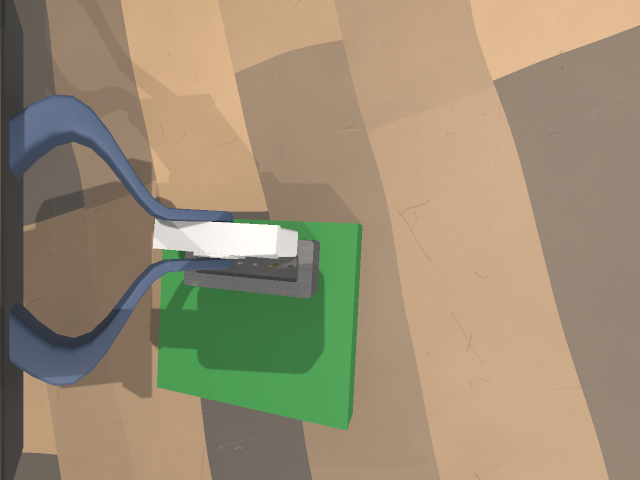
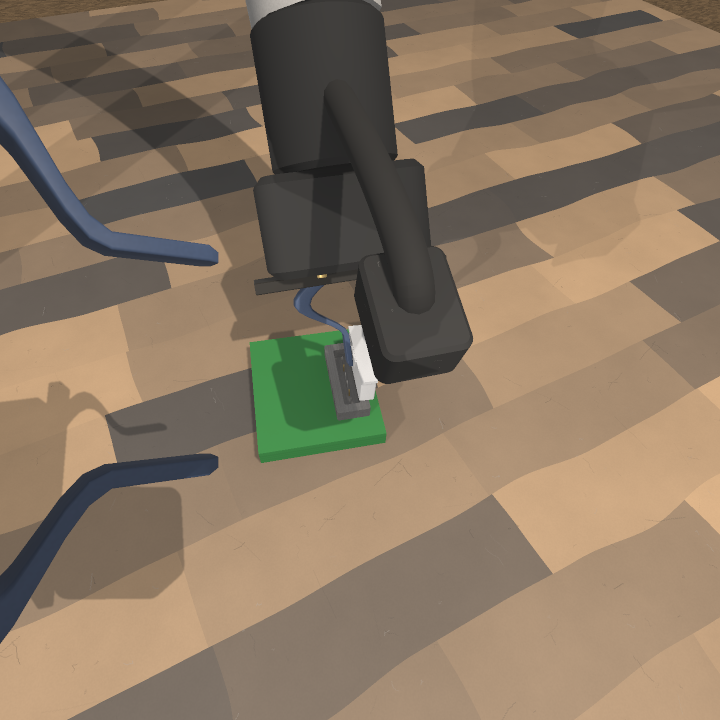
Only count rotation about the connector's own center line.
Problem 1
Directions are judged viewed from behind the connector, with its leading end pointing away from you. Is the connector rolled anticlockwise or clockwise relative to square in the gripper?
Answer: clockwise

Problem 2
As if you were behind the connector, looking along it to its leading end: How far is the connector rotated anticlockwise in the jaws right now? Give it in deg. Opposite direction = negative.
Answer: -4
